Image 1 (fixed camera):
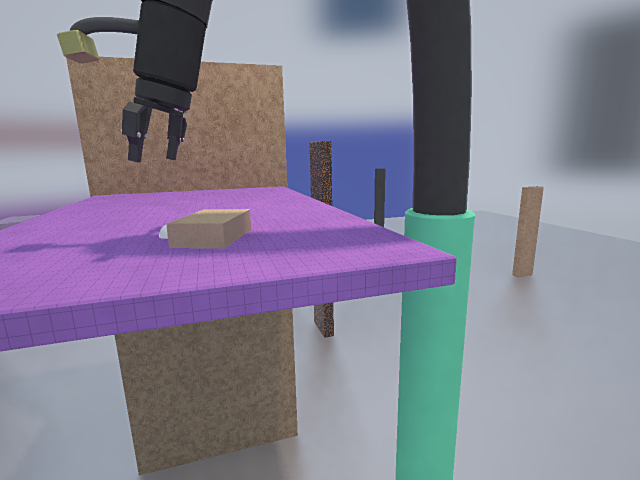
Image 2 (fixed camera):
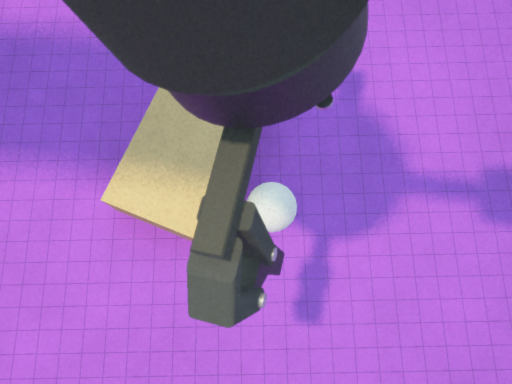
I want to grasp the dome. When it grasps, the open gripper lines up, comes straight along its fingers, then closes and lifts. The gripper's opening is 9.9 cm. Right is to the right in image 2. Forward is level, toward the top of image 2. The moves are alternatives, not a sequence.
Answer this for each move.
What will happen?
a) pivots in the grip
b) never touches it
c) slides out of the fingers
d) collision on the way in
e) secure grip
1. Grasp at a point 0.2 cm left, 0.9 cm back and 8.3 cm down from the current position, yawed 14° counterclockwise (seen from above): c
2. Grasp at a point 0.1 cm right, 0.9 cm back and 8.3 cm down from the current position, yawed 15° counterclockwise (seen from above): c
